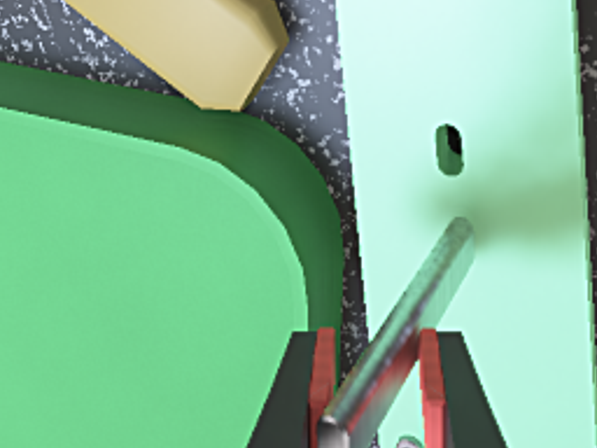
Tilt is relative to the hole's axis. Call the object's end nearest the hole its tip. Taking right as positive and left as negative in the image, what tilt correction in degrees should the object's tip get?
-7°

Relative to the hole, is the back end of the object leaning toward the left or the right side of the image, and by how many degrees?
Toward the left side, 7 degrees

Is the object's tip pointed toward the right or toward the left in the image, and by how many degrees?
Toward the right, 7°

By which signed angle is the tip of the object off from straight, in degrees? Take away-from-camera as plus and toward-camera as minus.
-3°

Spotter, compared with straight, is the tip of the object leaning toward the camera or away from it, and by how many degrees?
Toward the camera, 3°

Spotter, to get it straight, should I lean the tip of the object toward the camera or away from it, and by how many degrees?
Away from the camera, 3°

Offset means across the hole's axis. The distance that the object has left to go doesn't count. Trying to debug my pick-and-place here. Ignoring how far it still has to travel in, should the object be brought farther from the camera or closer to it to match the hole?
Closer

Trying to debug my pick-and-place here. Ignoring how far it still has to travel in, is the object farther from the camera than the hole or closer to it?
Farther

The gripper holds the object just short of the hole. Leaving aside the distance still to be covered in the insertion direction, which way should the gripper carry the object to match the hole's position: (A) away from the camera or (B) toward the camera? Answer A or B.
B

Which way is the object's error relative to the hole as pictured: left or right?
Right
